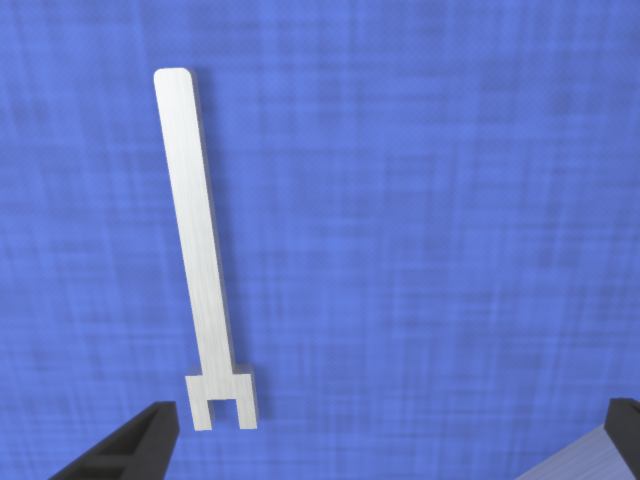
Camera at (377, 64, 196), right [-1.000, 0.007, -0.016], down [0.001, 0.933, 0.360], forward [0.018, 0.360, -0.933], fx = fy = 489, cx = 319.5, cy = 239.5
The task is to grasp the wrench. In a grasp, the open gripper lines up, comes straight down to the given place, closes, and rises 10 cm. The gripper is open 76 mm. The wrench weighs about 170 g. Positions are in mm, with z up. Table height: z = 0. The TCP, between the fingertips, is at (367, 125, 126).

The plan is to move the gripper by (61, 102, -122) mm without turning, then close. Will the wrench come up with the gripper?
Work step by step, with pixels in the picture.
Open fingertips: (149, 409) and (304, 408)
Their height above the table: 4 mm
Way in: clear.
The fingers overlap it by 4 mm from their tips.
Width at the pads: 30 mm
Once gripped, the pads press on it head-on.
Weight: about 170 g
Center of mass: (207, 286), 66 mm horizontally from the middle of where it's gripped
The pads can hold that.
Answer: Yes.

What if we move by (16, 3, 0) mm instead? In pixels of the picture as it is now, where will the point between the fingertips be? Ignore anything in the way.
(300, 427)
